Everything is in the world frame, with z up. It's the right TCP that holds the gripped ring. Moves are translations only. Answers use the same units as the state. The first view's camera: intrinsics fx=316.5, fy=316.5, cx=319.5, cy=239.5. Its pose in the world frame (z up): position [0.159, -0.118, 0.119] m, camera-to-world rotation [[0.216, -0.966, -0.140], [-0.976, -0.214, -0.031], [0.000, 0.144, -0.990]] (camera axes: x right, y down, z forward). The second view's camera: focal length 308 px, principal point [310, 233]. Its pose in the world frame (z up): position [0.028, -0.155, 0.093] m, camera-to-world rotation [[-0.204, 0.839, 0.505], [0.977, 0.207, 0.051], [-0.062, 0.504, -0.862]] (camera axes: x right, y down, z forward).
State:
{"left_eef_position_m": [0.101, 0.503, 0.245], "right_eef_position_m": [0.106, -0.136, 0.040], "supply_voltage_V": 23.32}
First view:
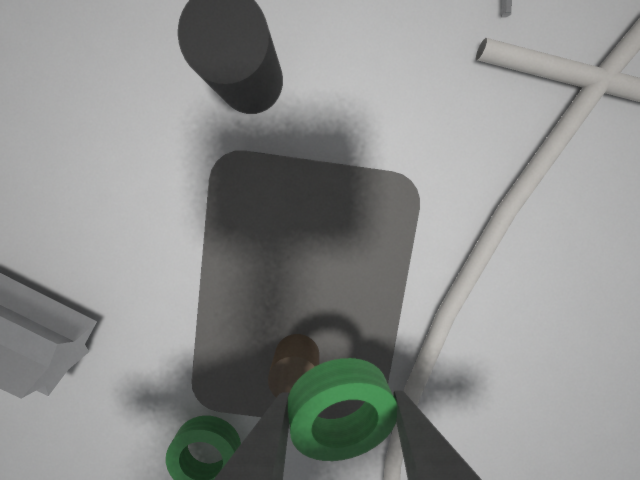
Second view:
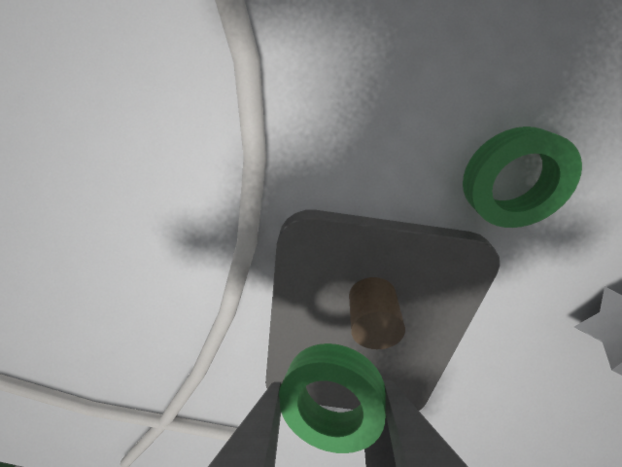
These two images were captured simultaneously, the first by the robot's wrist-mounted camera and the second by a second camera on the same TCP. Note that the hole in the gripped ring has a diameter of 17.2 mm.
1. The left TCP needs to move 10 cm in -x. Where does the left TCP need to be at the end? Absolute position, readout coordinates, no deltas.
[0.001, 0.503, 0.245]
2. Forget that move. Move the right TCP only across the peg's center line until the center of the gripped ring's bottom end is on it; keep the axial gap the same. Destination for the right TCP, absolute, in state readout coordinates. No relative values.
[0.098, -0.124, 0.040]
